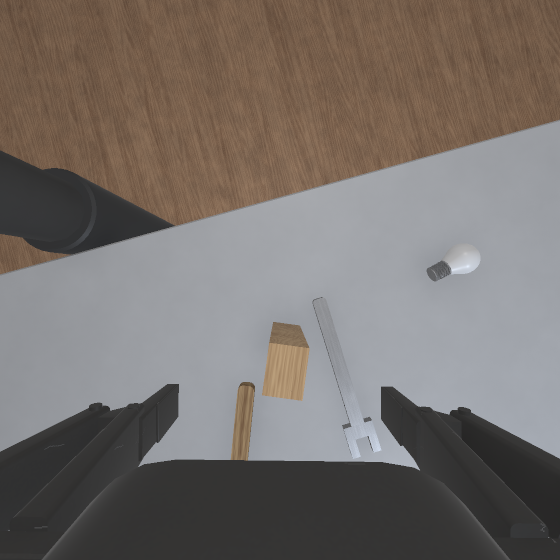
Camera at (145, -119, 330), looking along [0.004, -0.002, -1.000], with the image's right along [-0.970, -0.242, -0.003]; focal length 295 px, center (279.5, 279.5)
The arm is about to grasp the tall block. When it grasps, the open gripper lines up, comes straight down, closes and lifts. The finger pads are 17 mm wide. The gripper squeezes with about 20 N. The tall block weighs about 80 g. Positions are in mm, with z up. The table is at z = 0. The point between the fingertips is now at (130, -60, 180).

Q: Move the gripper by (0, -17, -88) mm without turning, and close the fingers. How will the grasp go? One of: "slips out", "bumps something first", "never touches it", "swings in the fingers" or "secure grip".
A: secure grip

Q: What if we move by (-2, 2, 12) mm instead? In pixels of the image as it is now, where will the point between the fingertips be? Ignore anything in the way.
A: (282, 415)

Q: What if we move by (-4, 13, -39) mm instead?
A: (281, 397)

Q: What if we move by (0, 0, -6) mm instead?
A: (279, 396)

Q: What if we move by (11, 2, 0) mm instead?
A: (258, 399)

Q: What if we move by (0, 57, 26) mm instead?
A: (246, 557)

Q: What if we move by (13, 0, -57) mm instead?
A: (262, 363)

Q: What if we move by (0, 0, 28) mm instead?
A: (279, 428)

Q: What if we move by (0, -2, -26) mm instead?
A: (280, 380)
